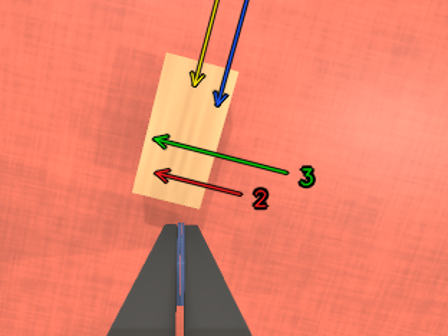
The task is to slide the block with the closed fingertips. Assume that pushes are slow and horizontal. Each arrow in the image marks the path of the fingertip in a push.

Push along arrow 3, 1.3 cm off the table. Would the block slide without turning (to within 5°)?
No
